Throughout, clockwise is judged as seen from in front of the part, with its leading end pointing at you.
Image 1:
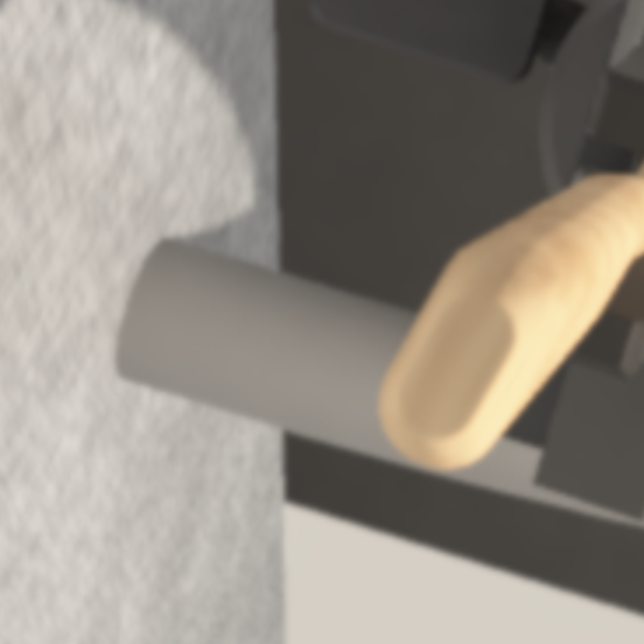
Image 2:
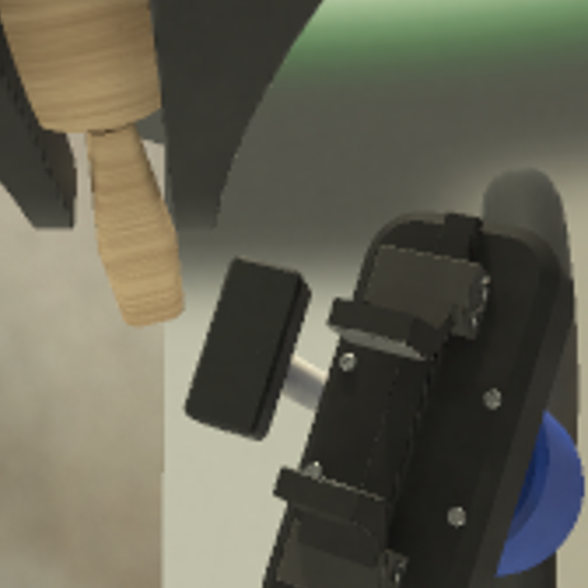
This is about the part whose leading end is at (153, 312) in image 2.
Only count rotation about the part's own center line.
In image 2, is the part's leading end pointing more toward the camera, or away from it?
away
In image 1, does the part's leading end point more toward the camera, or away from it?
toward
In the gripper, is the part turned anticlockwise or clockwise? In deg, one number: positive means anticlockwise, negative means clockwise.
-13
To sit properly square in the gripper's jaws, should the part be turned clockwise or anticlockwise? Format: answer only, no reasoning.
anticlockwise
